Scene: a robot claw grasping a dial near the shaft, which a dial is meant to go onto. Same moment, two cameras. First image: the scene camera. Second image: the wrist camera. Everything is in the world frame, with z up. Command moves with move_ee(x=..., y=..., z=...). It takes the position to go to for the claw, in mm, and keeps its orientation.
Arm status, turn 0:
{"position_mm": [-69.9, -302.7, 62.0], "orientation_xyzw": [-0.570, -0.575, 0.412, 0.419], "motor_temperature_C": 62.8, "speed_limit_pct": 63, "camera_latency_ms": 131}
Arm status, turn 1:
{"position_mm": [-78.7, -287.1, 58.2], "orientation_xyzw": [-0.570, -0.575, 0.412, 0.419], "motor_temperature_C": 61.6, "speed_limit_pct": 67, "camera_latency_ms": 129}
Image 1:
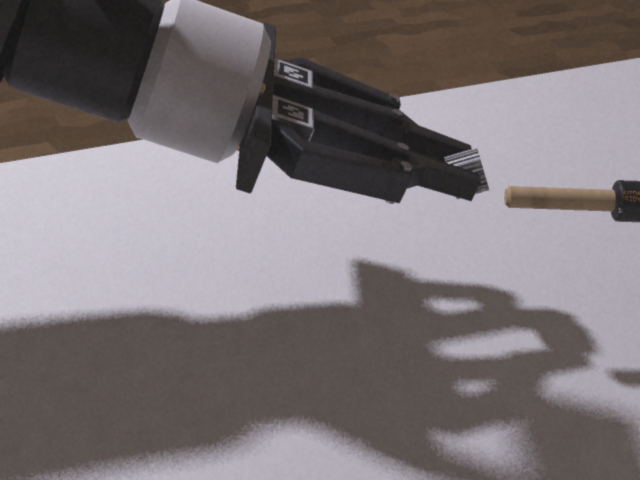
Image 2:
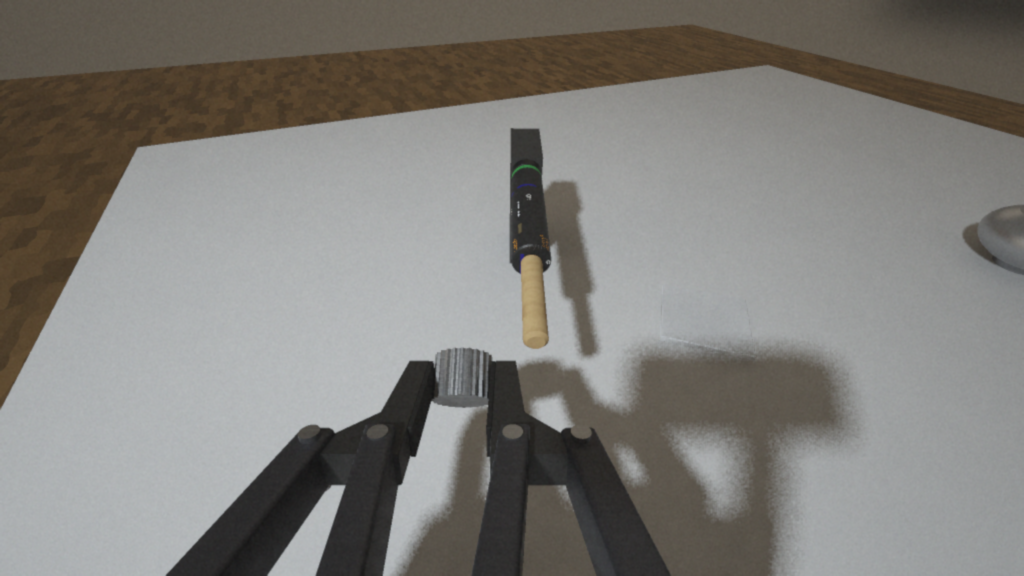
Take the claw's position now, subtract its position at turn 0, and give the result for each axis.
[-8.8, 15.6, -3.8]
